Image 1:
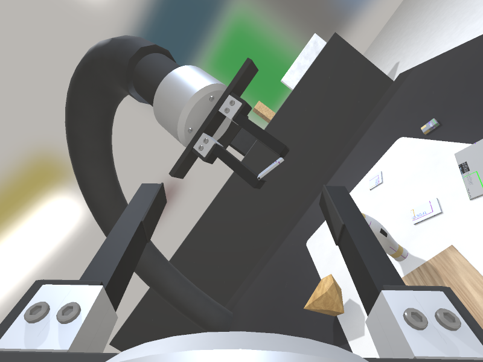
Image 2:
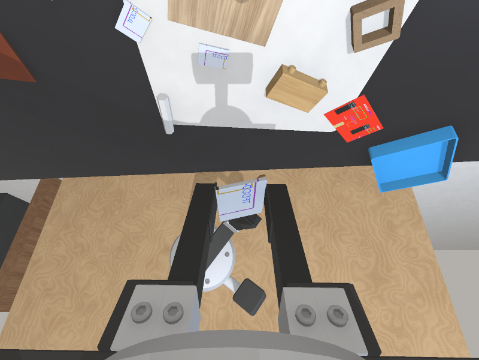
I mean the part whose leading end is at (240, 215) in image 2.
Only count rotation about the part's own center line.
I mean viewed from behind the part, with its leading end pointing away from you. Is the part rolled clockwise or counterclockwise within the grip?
counterclockwise
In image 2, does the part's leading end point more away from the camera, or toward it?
away
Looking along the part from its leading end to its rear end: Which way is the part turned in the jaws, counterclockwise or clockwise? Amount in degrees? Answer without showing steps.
clockwise, 14.7°
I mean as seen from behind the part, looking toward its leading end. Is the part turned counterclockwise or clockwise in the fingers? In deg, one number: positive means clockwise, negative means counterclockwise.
-14.7
